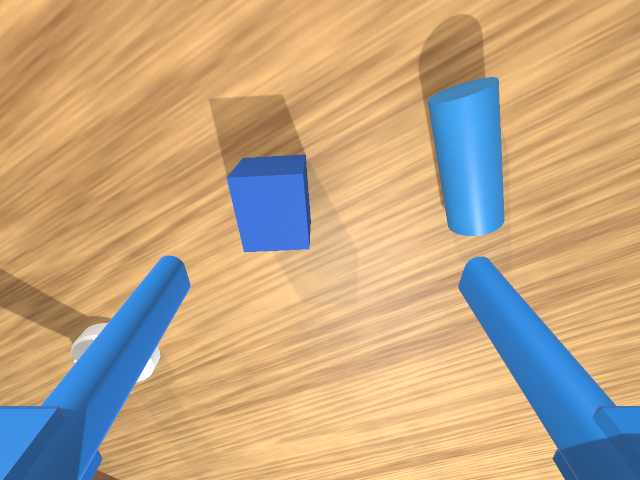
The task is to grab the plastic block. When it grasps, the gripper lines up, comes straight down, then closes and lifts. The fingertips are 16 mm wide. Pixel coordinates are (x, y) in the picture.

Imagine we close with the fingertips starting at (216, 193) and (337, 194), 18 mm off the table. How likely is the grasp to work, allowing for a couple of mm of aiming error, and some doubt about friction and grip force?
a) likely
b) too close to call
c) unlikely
a
